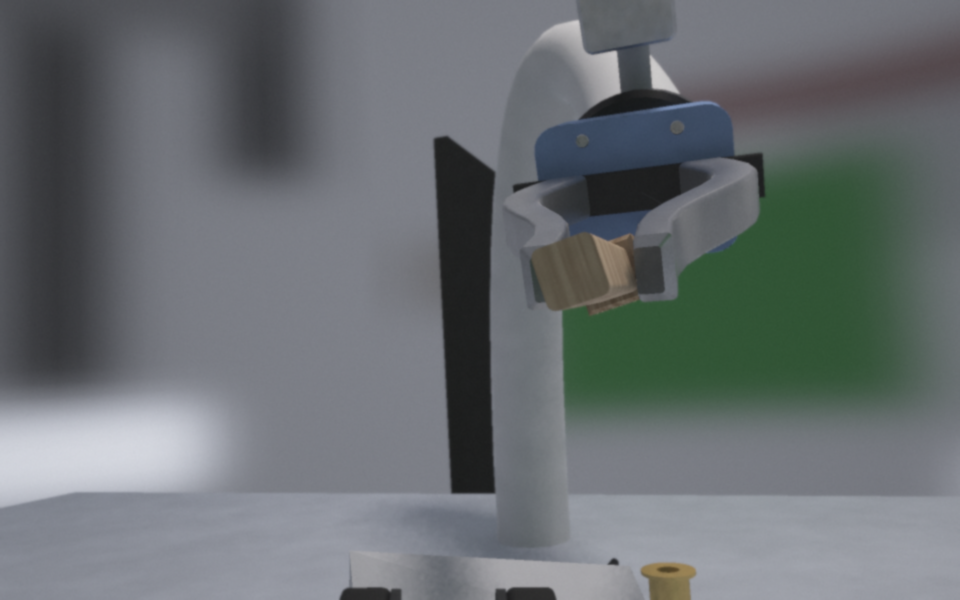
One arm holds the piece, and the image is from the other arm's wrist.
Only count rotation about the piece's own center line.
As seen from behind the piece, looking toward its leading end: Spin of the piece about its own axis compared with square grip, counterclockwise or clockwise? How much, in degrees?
14° clockwise
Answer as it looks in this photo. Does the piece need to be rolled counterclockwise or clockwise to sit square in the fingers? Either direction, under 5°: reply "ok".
clockwise
